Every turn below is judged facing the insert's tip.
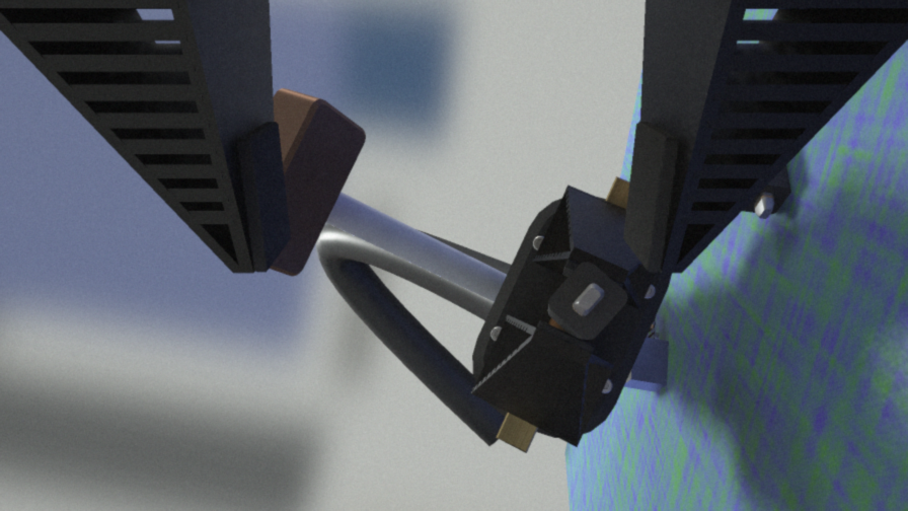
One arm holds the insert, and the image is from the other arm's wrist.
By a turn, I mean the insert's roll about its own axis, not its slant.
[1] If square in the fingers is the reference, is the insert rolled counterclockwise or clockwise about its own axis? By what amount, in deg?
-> 17 deg clockwise
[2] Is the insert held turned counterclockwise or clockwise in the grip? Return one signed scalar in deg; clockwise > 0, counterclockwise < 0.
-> 17
